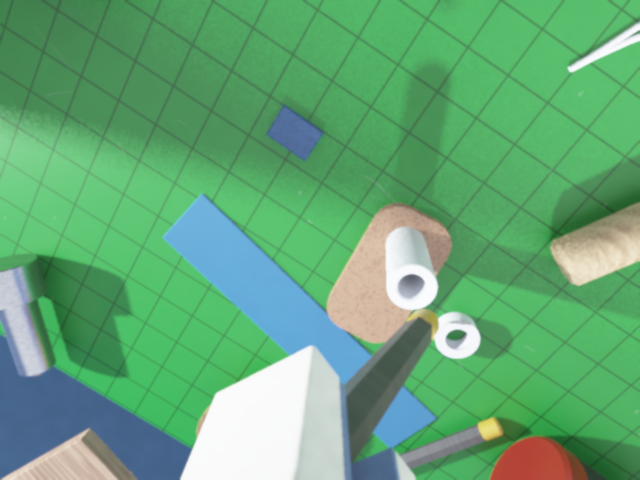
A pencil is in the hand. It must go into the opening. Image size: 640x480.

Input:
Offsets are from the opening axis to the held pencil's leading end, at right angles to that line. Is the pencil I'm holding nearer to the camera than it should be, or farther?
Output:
It's farther than it should be.
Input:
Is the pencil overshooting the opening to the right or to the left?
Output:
right
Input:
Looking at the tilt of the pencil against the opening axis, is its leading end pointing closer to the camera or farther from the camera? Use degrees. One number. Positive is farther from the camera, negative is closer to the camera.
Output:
17
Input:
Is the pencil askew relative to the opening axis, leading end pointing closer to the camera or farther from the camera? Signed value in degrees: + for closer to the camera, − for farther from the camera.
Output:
-17
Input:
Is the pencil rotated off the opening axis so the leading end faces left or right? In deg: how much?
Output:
14° right
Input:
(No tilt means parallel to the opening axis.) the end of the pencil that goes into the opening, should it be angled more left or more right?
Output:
left
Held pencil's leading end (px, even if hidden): [425, 322]
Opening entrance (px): [412, 287]
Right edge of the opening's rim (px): [426, 285]
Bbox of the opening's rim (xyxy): [397, 274, 426, 300]
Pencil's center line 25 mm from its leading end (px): [406, 345]
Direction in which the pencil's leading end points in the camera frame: [0.41, -0.07, 0.91]
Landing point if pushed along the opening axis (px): [419, 291]
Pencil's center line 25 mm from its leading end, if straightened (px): [433, 369]
